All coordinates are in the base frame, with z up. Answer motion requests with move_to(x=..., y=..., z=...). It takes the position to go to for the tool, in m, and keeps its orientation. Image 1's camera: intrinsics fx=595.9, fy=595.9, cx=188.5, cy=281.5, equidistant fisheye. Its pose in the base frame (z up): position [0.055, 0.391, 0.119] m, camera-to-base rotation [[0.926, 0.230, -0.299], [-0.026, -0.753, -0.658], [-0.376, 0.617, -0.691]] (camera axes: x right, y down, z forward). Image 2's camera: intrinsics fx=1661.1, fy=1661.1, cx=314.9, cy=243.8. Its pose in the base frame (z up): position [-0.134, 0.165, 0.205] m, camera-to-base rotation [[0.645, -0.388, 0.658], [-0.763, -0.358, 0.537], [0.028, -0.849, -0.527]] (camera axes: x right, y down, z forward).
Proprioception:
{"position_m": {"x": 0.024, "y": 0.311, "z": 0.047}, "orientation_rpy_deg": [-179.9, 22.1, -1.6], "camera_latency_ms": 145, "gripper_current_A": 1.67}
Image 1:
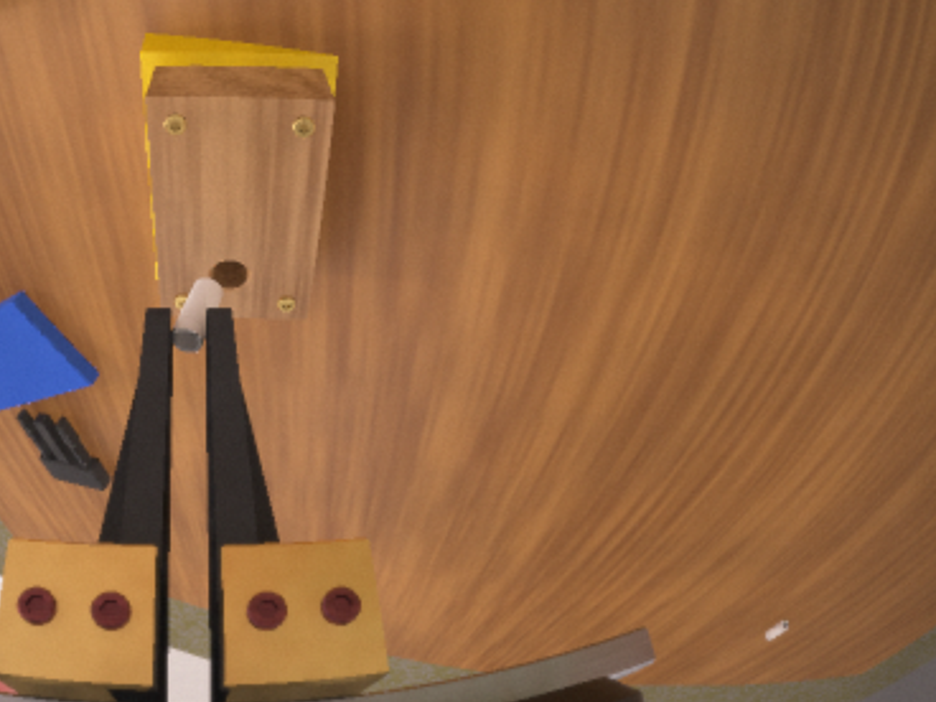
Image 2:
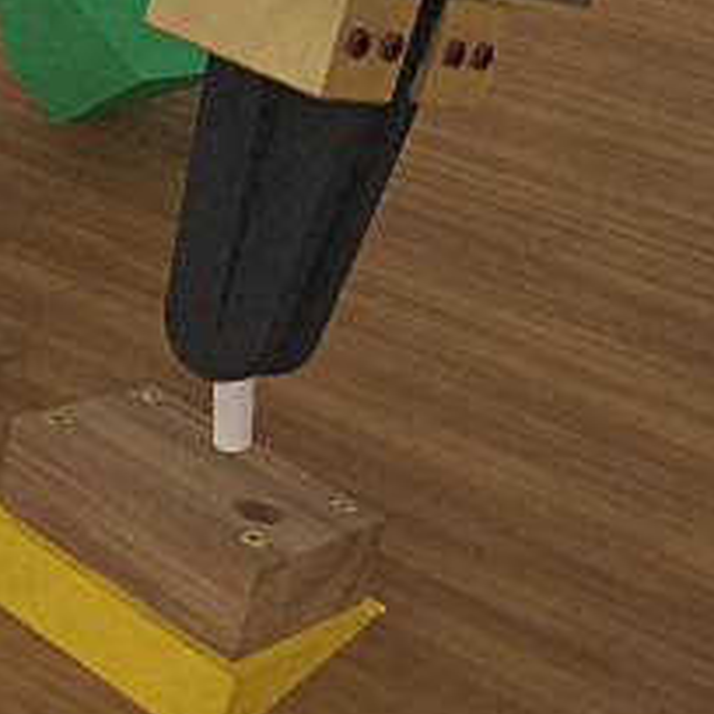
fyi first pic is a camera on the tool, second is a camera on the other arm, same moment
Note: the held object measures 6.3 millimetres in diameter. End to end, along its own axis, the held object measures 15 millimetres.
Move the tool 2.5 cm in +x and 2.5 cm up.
move_to(x=0.049, y=0.311, z=0.072)
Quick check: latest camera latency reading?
145 ms
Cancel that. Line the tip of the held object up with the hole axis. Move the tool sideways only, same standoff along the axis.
move_to(x=0.028, y=0.305, z=0.046)
